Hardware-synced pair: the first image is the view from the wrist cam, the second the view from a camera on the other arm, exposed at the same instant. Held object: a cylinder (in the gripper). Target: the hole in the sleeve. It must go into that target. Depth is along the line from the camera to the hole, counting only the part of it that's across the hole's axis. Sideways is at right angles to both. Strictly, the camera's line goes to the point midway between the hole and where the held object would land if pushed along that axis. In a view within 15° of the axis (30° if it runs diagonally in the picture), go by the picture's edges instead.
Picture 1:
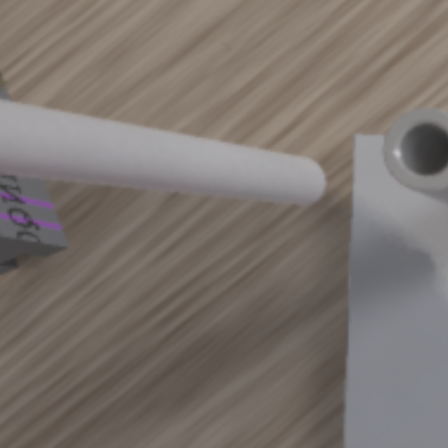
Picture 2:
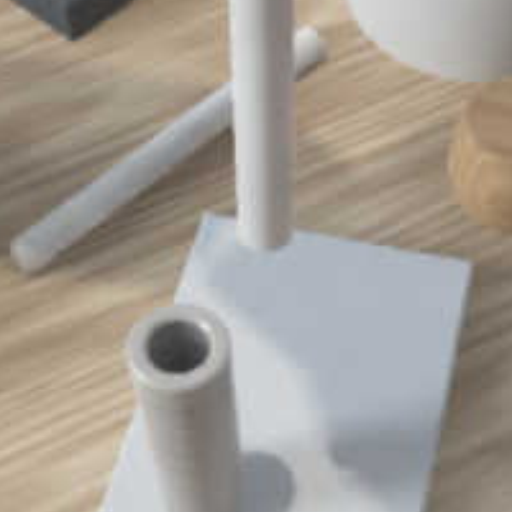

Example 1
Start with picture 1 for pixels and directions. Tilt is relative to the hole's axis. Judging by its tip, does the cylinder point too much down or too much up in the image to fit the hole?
up
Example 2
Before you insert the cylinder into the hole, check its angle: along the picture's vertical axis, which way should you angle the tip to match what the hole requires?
Down
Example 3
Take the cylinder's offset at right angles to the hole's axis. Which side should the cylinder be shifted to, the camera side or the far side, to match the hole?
The camera side, 5.7 mm.
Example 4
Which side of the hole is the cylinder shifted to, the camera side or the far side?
The far side, 5.7 mm.
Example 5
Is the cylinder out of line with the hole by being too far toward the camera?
No
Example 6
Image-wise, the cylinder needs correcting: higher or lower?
Higher
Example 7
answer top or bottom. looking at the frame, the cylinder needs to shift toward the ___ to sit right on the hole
top
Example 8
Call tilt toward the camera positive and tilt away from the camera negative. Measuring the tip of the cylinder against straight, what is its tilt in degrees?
-3°
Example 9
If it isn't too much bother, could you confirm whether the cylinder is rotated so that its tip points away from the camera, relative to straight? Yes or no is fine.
Yes
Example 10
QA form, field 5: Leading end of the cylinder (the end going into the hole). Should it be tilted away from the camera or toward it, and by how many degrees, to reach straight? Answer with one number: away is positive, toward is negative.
-3°
